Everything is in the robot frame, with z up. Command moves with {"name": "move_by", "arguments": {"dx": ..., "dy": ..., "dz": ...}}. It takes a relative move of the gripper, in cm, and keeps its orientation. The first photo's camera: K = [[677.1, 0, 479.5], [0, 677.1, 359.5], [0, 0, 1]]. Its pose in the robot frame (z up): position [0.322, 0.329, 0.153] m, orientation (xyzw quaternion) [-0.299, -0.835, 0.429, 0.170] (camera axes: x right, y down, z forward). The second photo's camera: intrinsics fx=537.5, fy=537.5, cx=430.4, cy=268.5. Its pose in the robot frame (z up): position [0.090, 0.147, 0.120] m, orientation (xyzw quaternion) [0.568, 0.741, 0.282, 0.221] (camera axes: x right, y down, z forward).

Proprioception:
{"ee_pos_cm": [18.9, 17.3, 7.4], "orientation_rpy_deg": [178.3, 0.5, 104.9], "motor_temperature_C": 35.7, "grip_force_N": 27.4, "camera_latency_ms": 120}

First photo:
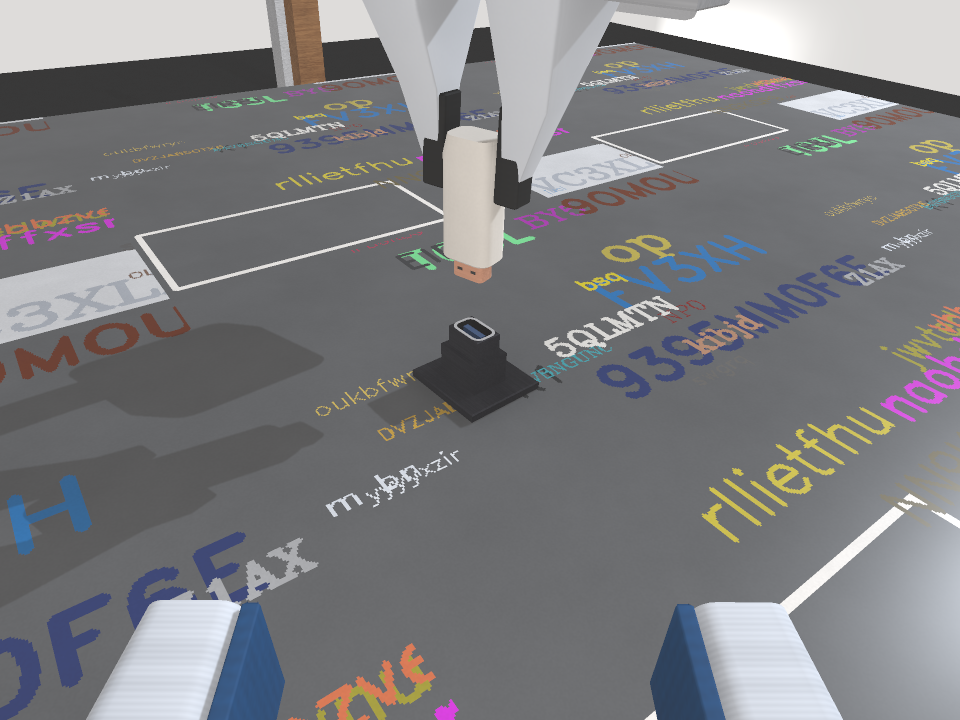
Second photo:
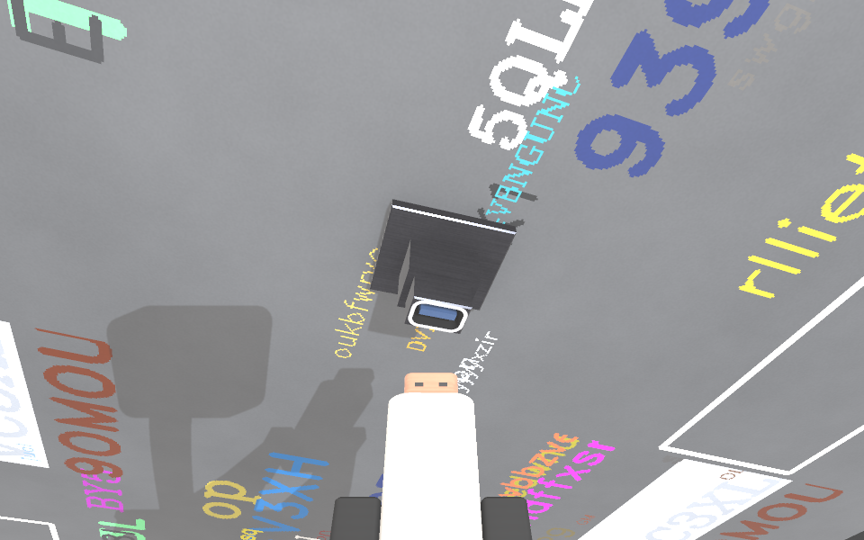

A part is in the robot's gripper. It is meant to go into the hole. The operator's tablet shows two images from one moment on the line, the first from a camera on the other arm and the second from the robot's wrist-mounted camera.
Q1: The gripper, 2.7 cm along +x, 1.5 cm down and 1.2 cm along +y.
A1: {"name": "move_by", "arguments": {"dx": 2.7, "dy": 1.2, "dz": -1.5}}
